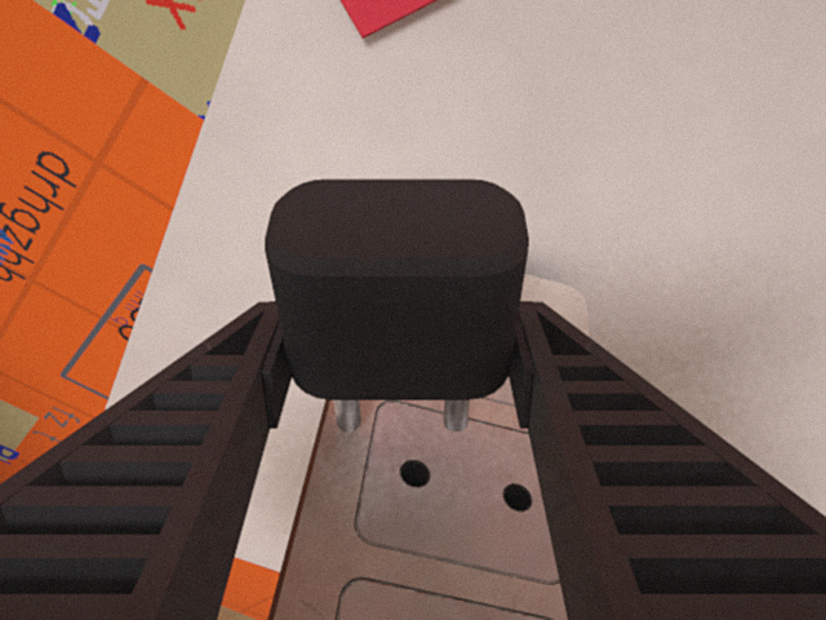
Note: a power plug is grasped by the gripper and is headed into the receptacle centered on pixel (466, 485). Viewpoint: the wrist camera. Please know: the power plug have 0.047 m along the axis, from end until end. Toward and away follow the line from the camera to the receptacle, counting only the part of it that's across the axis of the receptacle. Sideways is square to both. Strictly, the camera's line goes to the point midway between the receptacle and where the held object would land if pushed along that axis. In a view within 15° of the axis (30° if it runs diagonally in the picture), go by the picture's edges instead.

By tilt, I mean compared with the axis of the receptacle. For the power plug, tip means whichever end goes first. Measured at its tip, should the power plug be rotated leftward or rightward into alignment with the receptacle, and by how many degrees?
Leftward, 12°
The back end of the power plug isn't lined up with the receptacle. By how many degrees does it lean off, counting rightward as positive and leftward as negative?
-12°
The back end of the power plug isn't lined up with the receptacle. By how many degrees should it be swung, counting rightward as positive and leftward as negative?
+12°
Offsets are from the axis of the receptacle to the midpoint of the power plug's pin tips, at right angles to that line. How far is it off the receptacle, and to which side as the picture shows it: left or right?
15 mm to the left
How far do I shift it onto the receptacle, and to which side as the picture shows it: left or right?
15 mm to the right
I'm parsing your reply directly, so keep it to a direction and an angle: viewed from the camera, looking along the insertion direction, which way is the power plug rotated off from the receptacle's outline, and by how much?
counterclockwise 7°
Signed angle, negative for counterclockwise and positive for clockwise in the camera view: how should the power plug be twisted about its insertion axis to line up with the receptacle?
7°
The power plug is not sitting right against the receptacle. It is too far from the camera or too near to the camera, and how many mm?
Too far from the camera, by 3 mm.
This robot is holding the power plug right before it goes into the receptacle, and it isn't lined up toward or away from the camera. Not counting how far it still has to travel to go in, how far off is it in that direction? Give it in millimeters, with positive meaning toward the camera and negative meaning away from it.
-3 mm
